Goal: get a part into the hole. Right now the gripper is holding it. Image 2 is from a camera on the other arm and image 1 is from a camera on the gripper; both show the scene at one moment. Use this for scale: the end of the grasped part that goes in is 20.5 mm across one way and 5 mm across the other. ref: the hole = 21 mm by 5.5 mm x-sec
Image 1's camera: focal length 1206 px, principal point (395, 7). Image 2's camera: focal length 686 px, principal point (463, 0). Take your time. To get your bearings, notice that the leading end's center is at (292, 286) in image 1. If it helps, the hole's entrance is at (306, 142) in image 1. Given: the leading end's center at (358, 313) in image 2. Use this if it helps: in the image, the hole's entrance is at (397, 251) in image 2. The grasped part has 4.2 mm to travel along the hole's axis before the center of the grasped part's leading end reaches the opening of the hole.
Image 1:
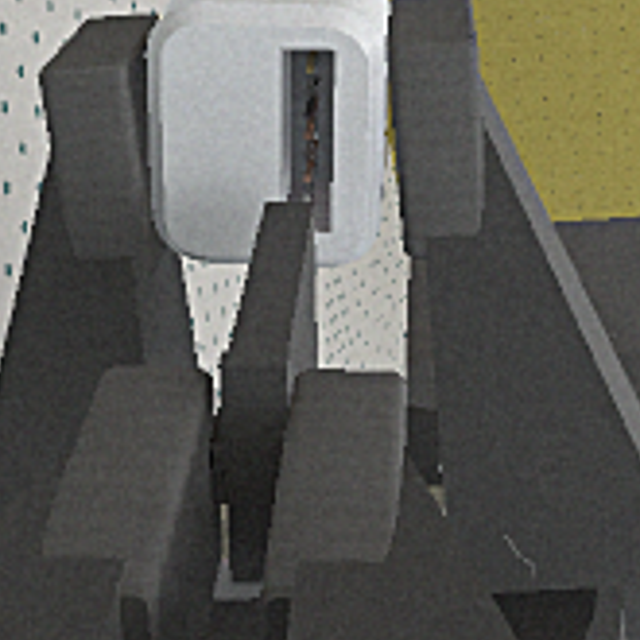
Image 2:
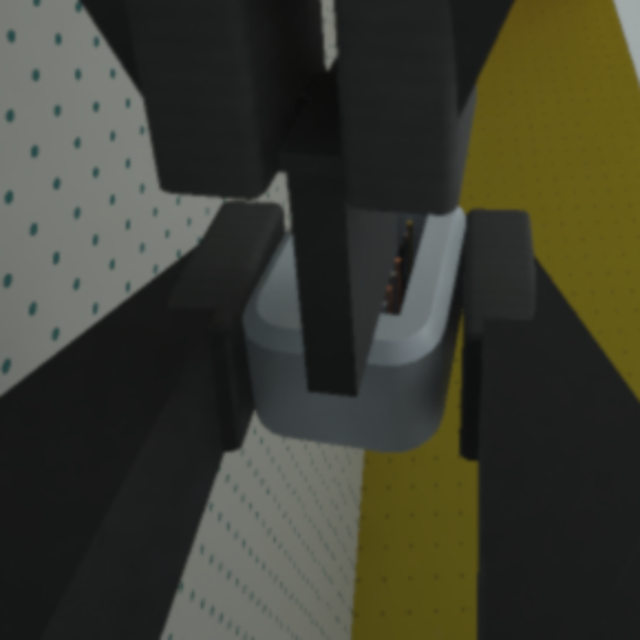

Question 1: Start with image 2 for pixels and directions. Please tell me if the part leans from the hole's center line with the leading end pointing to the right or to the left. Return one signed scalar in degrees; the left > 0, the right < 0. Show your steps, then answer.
Leading end at (358, 313)
10 mm back along its center line: (354, 243)
If it were straight, that would be at (354, 243)
The difference has a component of 0.0 px to the right
At about 9.54 px/mm, that's 0.0 / 9.54 = 0.0 mm
Its rear end leans asin(0.0 / 10) = 0° that way
Final answer: 0
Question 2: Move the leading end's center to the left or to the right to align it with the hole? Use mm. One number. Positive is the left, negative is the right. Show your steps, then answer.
Leading end at (358, 313), hole at (397, 251)
Gap along the axis ≈ 4.2 mm
Pushed straight in, it lands at (359, 341)
Its miss has a component of 41.0 px to the left
Scale that way ≈ 8.15 px/mm
Offset = 41.0 / 8.15 = 5.0 mm
Final answer: -5.0
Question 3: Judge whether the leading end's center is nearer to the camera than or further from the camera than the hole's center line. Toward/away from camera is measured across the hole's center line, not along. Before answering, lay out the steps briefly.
Image 2: leading end at (358, 313), hole at (397, 251)
Image 1: leading end at (292, 286), hole at (306, 142)
Let g be the gap along the axis, d the offset away from image 2's camera, and s the offset to the right in image 2
s ≈ -5.0 mm
In image 2 it looks -6.3 mm out along the axis: 0.74 g + 0.67 d + 0.02 s = -6.3
In image 1 it looks 15.1 mm out along the axis: 0.44 g - 0.81 d - 0.39 s = 15.1
Solving: g = 4.2 mm, d = -13.9 mm
Final answer: nearer
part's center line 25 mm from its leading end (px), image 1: (263, 447)
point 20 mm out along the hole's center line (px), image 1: (286, 241)
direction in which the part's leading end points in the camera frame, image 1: [0.02, -0.33, 0.94]
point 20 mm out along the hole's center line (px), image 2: (393, 122)
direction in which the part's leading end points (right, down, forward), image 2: [-0.01, 0.93, 0.38]
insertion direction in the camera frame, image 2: [-0.01, 0.93, 0.38]
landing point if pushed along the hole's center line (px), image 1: (296, 265)
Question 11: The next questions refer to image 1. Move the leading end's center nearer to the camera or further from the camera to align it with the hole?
nearer
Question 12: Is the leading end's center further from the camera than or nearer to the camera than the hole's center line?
further
